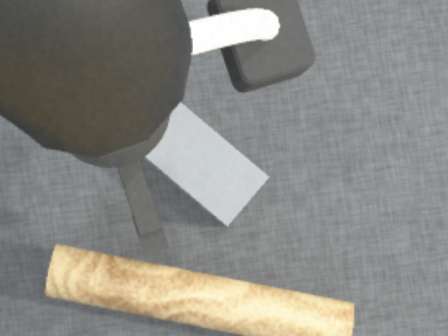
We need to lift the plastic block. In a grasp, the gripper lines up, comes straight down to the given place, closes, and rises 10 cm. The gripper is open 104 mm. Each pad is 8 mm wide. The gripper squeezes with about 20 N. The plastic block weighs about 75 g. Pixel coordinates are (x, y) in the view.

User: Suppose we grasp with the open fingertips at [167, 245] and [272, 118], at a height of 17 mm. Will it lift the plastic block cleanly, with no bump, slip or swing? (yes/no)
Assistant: yes
